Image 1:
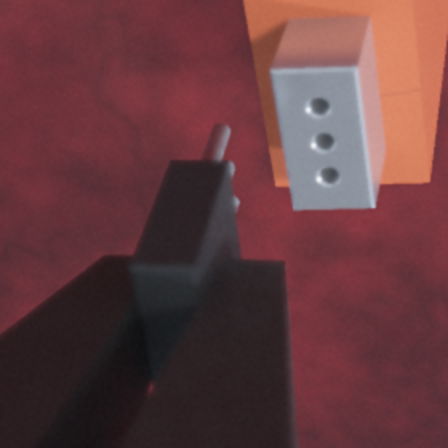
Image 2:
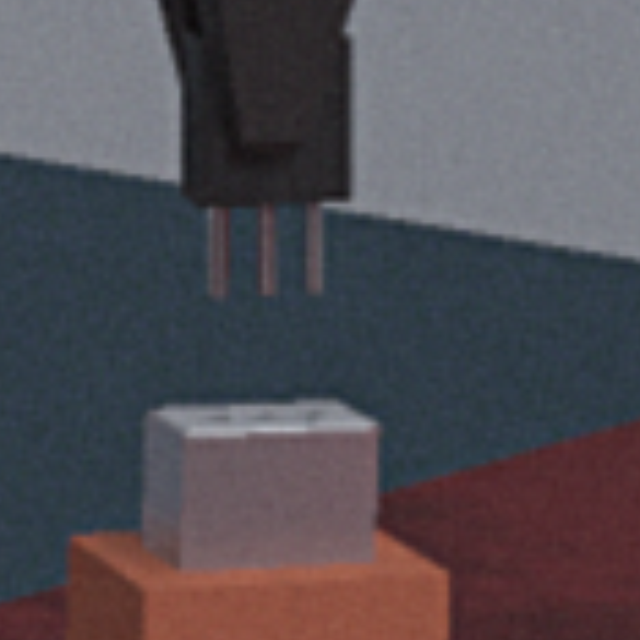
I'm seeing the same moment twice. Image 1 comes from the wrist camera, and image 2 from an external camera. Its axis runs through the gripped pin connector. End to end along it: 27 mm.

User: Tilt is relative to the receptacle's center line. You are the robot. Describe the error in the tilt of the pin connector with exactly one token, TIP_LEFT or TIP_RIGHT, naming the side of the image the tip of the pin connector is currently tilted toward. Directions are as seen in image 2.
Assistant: TIP_RIGHT

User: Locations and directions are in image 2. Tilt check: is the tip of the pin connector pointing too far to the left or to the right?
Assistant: right

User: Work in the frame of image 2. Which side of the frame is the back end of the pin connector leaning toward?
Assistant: Left

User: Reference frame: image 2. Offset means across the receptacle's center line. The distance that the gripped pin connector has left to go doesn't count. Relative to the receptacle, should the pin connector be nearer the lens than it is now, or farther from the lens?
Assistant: Nearer

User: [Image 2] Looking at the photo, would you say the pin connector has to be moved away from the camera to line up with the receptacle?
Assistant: No

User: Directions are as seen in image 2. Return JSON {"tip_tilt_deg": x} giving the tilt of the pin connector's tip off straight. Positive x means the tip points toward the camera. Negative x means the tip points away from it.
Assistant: {"tip_tilt_deg": -2}

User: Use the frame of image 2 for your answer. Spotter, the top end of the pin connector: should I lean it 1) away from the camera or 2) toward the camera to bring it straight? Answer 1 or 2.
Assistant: 1

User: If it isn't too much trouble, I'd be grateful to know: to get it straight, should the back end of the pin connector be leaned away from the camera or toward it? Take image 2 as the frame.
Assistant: Away
